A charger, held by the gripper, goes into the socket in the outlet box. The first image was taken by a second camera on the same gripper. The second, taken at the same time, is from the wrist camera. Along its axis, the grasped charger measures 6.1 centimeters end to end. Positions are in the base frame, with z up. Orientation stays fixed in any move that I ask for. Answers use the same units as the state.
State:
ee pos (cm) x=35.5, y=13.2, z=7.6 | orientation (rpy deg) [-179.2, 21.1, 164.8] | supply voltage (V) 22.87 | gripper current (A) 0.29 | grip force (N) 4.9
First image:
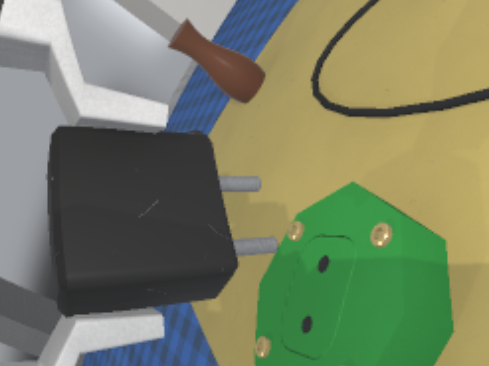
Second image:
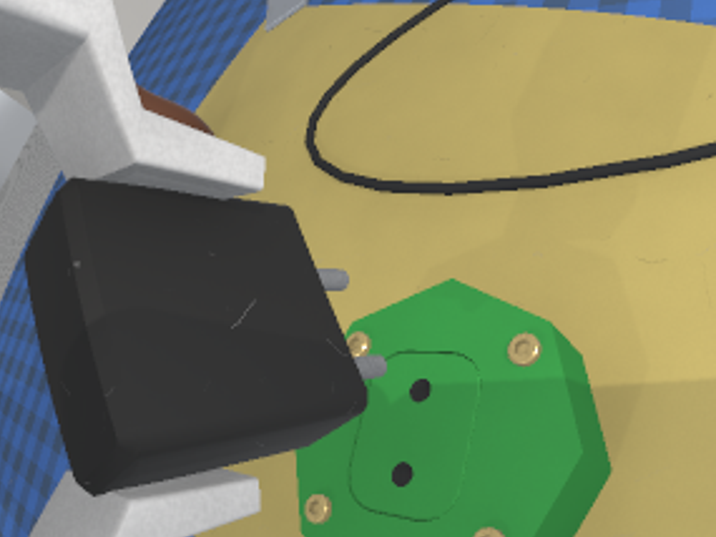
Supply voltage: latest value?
22.87 V

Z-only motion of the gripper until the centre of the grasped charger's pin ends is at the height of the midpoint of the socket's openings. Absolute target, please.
x=35.5, y=13.2, z=5.2

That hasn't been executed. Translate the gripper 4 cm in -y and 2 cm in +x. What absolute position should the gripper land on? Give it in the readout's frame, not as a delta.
x=37.5, y=9.2, z=7.6
